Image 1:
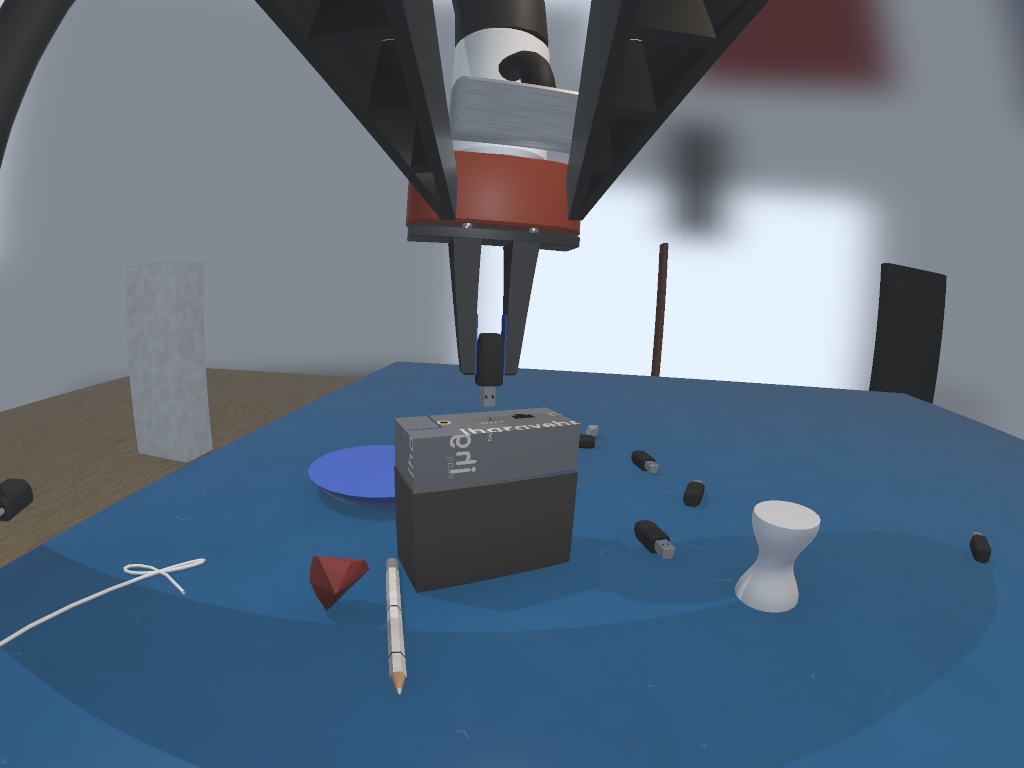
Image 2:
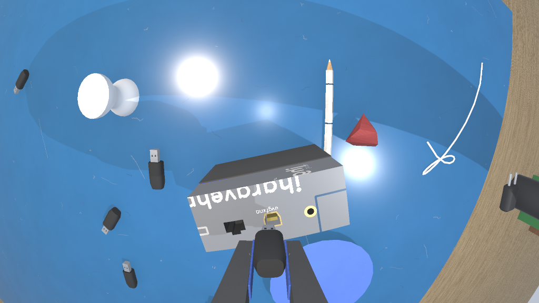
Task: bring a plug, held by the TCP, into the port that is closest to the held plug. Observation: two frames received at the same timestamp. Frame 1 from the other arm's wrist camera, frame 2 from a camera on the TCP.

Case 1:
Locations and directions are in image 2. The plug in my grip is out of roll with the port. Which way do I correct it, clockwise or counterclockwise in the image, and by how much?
Counterclockwise, by 12°.
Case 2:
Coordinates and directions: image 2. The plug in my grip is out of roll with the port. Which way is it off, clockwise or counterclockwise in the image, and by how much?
Clockwise, by 12°.
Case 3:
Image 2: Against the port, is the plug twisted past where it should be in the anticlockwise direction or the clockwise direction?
clockwise
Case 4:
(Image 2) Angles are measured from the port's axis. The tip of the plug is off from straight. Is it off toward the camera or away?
away
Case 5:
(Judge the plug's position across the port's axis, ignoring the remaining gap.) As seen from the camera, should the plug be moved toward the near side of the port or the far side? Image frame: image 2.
near
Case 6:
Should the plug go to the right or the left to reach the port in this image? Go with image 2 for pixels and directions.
The right
